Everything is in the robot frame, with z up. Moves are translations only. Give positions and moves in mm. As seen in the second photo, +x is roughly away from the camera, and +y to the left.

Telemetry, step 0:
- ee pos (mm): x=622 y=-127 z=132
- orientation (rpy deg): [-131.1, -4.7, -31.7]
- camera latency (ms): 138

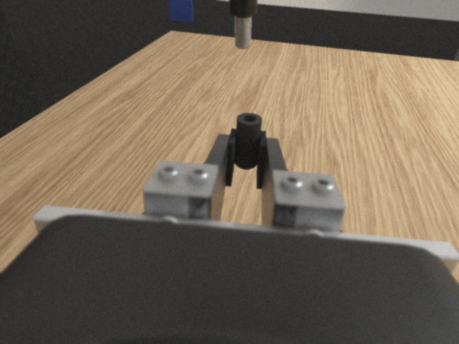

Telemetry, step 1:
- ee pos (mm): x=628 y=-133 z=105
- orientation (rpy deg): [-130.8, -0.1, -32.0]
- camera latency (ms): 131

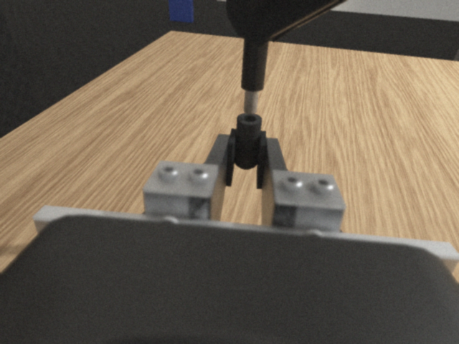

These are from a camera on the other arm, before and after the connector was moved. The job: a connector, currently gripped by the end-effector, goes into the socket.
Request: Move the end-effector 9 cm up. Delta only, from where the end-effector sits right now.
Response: x=0 y=0 z=90
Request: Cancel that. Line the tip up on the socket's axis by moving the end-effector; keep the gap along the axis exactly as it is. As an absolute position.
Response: x=628 y=-133 z=105
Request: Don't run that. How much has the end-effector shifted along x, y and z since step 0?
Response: x=6 y=-6 z=-27
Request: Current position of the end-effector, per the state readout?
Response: x=628 y=-133 z=105
